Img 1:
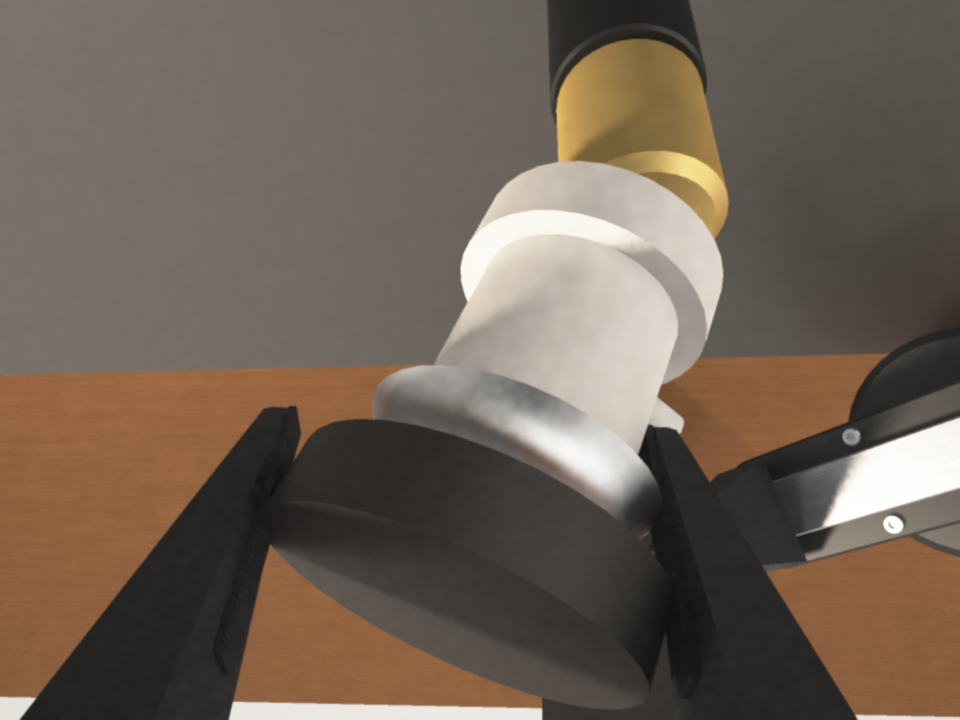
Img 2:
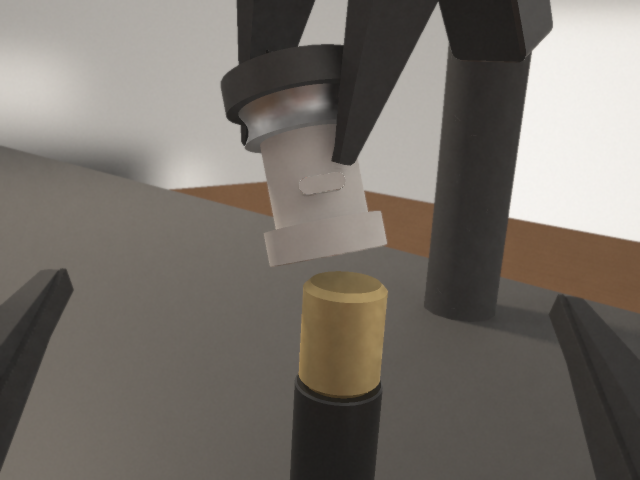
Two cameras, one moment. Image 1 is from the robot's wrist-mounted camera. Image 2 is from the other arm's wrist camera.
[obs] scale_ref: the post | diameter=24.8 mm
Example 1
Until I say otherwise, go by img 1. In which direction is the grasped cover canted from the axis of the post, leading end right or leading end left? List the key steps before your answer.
Leading end at (599, 260)
50 mm back along its center line: (463, 570)
If it were straight, that would be at (625, 602)
The difference has a component of 156.8 px left
At about 9.14 px/mm, that's 156.8 / 9.14 = 17.2 mm
Its tail end leans asin(17.2 / 50) = 20° that way, so its leading end points right
Final answer: Right
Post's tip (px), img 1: (644, 226)
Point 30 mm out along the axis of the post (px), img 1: (666, 394)
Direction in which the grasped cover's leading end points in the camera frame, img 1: [0.38, -0.76, 0.53]
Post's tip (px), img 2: (345, 281)
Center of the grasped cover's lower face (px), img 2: (328, 256)
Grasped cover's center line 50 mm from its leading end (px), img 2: (297, 91)
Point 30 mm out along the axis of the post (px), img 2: (353, 179)
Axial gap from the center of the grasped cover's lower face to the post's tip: 6.2 mm
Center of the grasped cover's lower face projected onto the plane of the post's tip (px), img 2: (327, 276)
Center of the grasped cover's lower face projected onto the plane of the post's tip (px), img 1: (596, 230)

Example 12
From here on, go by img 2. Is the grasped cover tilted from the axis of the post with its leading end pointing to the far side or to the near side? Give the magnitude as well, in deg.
Near side, 14°

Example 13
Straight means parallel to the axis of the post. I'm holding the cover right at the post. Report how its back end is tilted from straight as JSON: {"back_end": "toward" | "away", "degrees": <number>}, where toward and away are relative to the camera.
{"back_end": "away", "degrees": 14}

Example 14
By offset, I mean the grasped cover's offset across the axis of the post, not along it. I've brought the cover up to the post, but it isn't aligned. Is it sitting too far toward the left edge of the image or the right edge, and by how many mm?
The left edge, 5.5 mm

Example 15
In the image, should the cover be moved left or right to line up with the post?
Right
